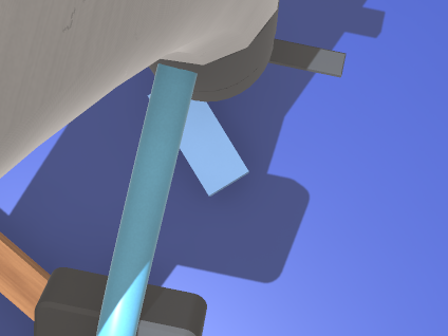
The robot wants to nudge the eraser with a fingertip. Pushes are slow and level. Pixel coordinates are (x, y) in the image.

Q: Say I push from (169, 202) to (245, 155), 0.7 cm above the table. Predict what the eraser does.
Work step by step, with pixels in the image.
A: In the image, it goes mostly right.
The center of mass is at (199, 134).
The push's line passes below the center of mass.
Pushing right, below the center of mass, turns it counterclockwise.
Answer: It slides, and turns counterclockwise by about 50° (seen from above).
